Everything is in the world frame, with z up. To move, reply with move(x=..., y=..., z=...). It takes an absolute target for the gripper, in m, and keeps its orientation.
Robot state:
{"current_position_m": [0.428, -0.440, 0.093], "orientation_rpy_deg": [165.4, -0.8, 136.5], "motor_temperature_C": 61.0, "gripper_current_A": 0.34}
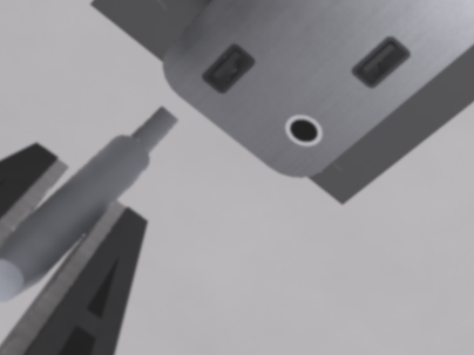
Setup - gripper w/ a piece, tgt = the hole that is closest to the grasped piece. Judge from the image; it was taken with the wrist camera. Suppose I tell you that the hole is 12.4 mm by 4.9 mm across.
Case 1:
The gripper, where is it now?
[0.428, -0.440, 0.093]

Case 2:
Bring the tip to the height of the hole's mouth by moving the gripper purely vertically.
move(x=0.428, y=-0.440, z=0.068)

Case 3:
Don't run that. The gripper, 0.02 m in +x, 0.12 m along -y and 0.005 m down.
move(x=0.448, y=-0.560, z=0.088)

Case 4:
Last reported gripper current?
0.34 A
